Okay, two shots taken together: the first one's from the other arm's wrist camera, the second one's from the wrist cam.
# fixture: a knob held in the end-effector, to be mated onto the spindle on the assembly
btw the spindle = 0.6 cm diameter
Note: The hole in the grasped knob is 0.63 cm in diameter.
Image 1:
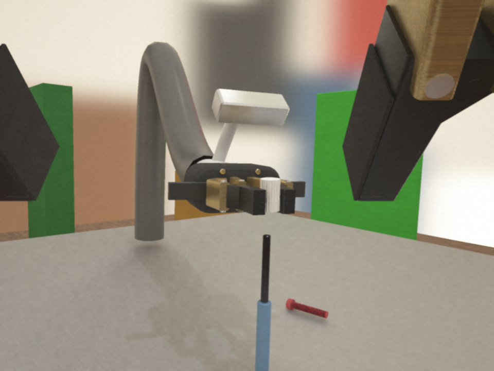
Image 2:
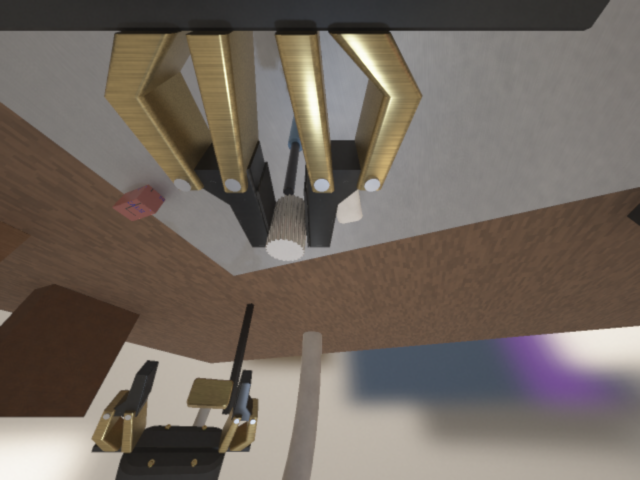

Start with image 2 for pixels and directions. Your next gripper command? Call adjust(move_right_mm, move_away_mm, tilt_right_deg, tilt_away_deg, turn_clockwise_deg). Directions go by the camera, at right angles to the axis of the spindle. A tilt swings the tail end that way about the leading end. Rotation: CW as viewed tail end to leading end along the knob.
adjust(-2.9, 6.0, 2, -3, 0)
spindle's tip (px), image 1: [266, 235]
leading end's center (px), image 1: [269, 210]
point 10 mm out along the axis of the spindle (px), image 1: [267, 221]
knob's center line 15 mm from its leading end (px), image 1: [270, 190]
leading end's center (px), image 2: [292, 207]
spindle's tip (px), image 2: [288, 192]
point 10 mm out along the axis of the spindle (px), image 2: [286, 204]
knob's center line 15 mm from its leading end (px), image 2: [288, 233]
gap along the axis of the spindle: 17.8 mm
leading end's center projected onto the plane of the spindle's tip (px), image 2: [295, 183]
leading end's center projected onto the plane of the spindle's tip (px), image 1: [268, 233]

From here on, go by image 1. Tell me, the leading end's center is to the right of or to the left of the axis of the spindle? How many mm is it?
1.4 mm right

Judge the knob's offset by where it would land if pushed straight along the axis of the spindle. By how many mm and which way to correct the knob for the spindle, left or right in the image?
1.4 mm left
